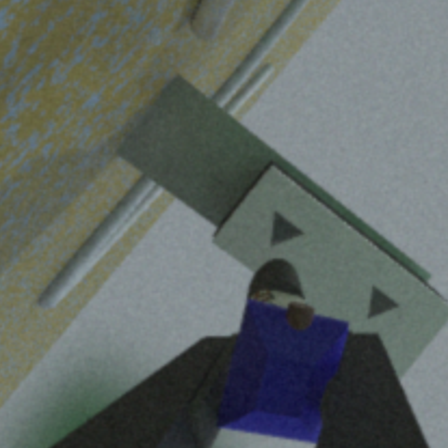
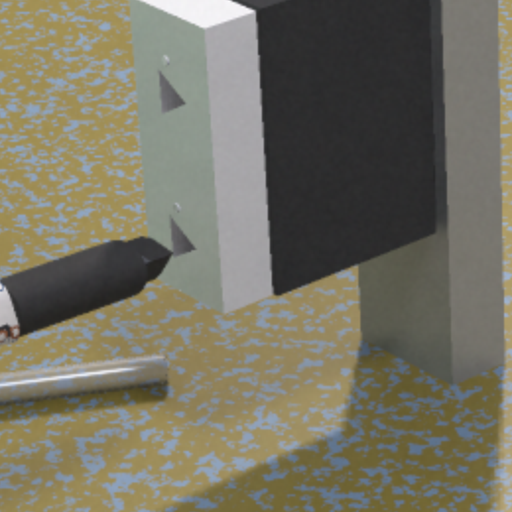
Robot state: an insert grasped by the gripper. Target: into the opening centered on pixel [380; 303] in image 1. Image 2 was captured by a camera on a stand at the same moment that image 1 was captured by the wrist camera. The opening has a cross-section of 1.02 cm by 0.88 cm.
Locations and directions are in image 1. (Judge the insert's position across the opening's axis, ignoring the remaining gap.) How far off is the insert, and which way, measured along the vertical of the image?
8.8 mm toward the top

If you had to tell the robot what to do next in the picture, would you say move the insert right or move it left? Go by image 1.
I'd say move it right.

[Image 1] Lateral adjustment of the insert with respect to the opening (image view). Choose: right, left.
Right

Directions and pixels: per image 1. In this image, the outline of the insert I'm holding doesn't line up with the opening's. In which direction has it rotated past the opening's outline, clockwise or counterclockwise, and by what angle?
Counterclockwise, 23.6°.

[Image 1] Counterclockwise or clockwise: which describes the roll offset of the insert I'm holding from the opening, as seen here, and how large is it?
Counterclockwise, 23.6°.

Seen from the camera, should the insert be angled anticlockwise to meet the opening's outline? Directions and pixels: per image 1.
No
